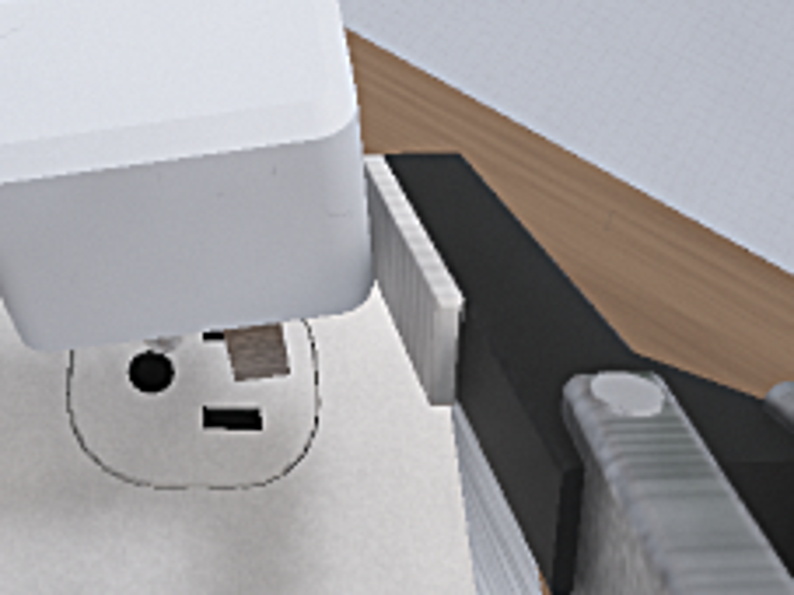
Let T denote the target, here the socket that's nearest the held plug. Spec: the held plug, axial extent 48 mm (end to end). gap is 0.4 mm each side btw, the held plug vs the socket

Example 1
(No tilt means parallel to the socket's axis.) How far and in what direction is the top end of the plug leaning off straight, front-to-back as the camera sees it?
3° away from the camera
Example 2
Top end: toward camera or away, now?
away
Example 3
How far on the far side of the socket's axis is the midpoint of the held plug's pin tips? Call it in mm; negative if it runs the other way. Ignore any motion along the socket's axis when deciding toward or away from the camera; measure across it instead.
-7.4
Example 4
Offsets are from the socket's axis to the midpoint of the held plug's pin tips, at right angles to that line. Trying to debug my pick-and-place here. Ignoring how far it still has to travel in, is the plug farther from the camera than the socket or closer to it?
Closer
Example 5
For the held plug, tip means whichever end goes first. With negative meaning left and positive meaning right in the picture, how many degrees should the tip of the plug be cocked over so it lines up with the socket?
-14°
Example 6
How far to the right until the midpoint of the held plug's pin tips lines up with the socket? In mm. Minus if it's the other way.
-1.6
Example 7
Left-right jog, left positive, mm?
1.6 mm
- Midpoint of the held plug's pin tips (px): (214,331)
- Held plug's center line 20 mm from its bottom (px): (187,229)
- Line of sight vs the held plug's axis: 33°
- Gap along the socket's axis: 27.2 mm
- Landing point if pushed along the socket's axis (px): (196,426)
